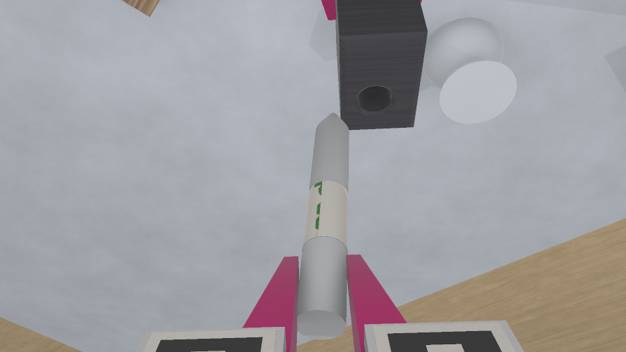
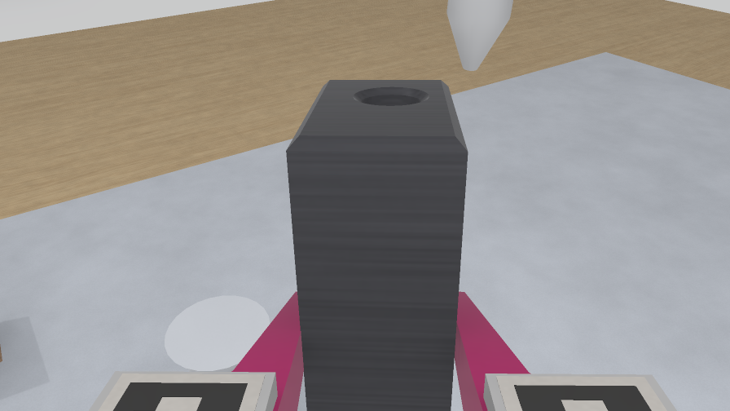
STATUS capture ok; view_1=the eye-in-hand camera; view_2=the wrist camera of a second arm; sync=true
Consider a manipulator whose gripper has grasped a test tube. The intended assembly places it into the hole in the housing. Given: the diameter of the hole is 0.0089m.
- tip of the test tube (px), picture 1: [333, 116]
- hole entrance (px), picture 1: [375, 101]
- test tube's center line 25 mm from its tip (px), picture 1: [329, 177]
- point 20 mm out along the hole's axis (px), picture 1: [382, 159]
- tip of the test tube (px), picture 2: [470, 67]
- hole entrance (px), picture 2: [391, 95]
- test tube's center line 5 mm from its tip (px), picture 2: [475, 32]
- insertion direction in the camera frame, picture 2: [0.02, 0.90, 0.43]
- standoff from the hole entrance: 3.7 mm
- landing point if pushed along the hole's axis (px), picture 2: [468, 94]
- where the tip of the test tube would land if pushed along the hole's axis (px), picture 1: [332, 106]

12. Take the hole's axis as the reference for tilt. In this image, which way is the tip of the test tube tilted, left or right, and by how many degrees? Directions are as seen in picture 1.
Right, 3 degrees

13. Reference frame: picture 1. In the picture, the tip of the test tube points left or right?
right

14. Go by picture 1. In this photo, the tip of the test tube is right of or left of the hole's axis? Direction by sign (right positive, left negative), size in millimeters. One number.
-11.0

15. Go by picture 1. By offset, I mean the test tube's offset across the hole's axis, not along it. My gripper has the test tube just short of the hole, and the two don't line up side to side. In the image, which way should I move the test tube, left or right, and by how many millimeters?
Right, 11.0 mm

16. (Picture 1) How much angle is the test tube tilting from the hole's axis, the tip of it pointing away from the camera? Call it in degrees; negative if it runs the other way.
12

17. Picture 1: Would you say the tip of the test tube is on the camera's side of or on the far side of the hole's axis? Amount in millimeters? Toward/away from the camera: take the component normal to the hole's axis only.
0.3 mm to the far side
